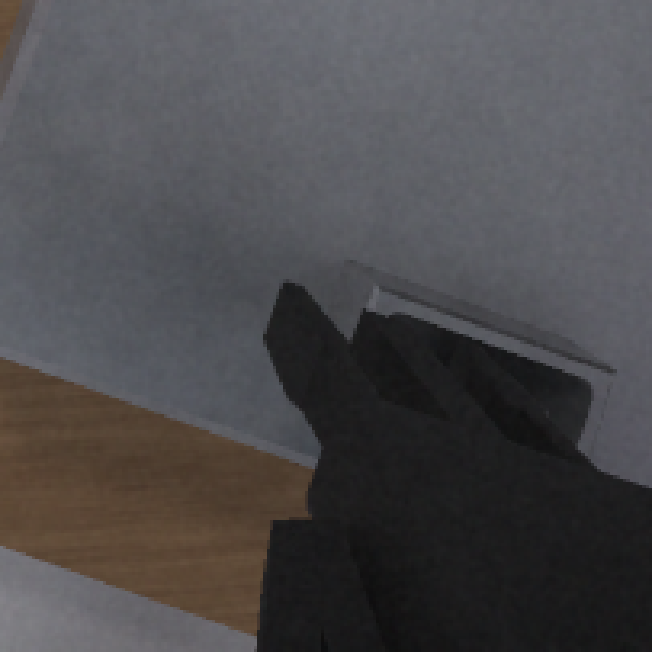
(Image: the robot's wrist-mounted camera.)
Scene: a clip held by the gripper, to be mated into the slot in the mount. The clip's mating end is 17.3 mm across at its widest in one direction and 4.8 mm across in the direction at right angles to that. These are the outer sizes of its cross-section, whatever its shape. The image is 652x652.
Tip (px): [371, 343]
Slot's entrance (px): [481, 381]
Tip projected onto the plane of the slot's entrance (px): [329, 301]
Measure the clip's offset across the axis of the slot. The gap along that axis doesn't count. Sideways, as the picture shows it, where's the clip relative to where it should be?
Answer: Too far left
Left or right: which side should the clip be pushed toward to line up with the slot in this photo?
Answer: right
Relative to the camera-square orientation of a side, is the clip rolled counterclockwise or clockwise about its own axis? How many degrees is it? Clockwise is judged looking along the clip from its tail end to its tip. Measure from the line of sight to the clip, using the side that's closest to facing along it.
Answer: Counterclockwise, 34°
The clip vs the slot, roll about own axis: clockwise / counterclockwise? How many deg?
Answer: Counterclockwise, 1°
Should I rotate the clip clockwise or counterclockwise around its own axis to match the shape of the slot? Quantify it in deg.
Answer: Clockwise, 1°
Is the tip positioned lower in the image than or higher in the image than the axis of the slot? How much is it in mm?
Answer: Higher, 6.6 mm
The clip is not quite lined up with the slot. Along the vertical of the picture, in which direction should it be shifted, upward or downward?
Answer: Downward
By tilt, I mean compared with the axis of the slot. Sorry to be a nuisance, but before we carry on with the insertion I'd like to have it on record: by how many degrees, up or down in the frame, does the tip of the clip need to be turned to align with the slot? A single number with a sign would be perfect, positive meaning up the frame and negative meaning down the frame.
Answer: -6°
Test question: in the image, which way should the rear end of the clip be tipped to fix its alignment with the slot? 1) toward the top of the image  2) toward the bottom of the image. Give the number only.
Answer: 1
